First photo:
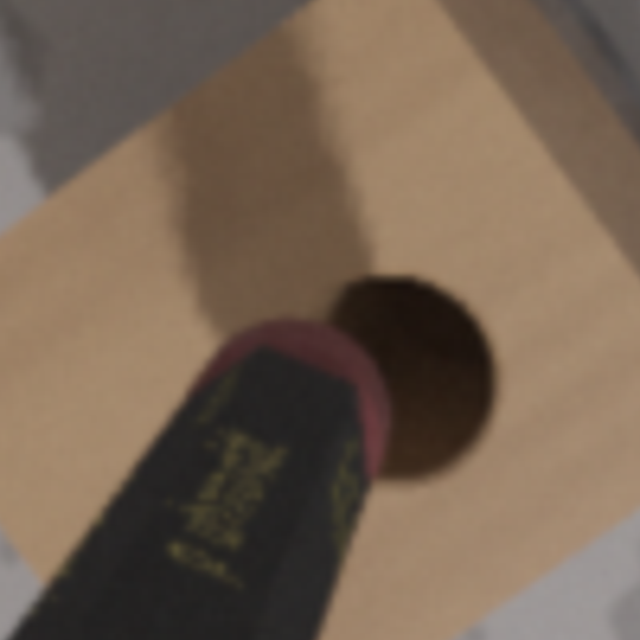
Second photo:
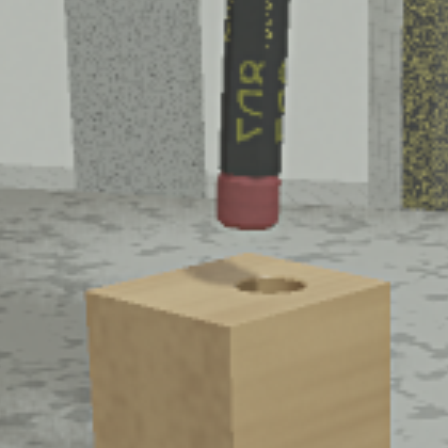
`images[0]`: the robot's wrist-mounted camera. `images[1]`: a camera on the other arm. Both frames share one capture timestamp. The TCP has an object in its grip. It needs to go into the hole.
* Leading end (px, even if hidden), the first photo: (292,412)
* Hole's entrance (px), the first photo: (390,379)
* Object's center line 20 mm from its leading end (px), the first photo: (247,497)
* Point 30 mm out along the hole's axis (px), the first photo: (295,498)
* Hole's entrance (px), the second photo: (270,284)
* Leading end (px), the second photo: (246,225)
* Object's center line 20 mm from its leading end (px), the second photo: (253,98)
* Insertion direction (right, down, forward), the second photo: [-0.01, 0.93, 0.36]
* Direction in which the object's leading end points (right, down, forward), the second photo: [-0.08, 0.94, 0.34]
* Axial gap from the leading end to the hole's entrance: 9.9 mm
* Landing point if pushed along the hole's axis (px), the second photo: (248,285)
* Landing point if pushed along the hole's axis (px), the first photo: (323,378)

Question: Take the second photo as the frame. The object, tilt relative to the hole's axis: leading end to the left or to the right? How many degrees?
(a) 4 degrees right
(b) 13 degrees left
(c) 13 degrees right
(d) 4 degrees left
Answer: d

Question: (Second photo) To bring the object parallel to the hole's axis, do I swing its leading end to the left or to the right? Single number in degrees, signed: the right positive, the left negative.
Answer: 4

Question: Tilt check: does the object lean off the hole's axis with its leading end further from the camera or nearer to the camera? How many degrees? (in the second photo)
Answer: 1 degree nearer

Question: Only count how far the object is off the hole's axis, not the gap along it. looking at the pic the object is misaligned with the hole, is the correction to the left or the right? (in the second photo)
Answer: to the right

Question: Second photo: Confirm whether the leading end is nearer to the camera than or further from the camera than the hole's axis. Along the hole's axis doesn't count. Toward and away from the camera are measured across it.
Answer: Nearer

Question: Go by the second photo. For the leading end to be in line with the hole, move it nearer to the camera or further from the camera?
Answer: Further

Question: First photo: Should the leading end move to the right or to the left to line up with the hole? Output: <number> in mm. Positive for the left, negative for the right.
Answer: -3.7
